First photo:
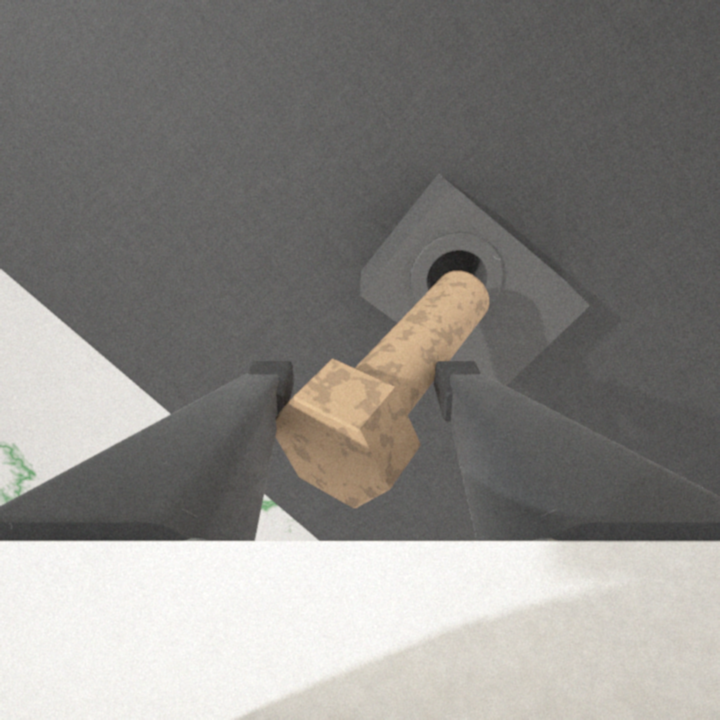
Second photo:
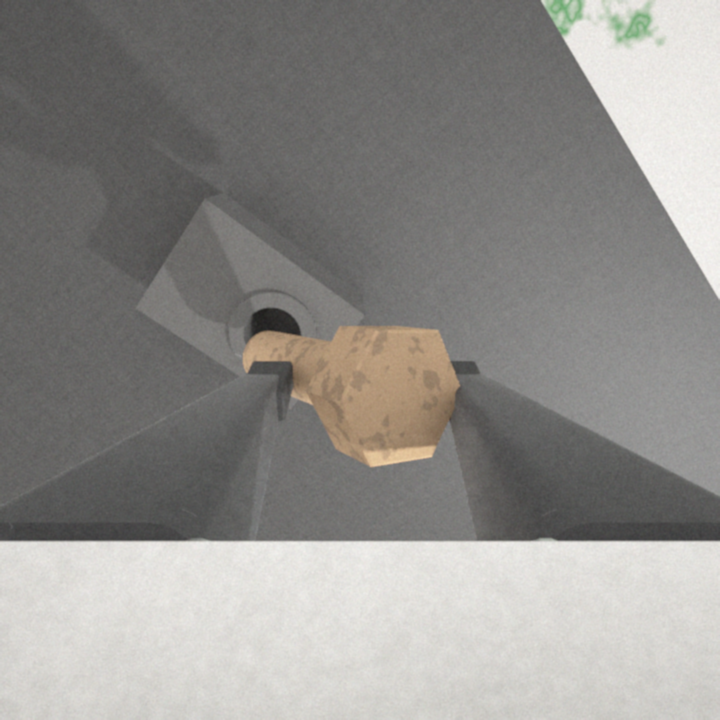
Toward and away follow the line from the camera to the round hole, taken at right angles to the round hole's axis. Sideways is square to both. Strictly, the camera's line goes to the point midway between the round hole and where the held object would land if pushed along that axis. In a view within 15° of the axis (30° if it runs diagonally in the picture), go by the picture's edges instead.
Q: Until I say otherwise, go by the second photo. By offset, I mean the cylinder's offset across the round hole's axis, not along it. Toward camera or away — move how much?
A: 0.9 mm toward the camera.

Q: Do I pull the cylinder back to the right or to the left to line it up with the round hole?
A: left

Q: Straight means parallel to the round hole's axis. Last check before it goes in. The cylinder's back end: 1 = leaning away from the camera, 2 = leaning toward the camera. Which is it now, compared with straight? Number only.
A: 2

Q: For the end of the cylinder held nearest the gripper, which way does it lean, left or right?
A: right

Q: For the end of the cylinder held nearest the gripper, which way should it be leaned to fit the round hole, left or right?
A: left

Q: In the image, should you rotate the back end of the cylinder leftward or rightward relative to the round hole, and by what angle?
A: Leftward, 23°
